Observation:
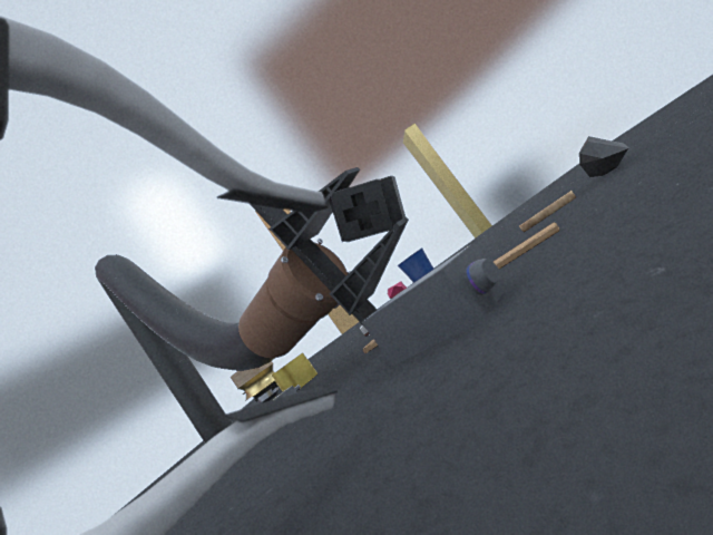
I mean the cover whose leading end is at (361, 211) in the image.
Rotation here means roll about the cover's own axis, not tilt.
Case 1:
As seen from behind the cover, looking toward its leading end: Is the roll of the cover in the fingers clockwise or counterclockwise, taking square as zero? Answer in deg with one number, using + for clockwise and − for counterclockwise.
-29.5

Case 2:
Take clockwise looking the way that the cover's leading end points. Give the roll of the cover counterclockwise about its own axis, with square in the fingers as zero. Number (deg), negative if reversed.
29.5

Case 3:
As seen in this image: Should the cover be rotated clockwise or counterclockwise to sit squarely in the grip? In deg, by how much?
counterclockwise, 29.5°
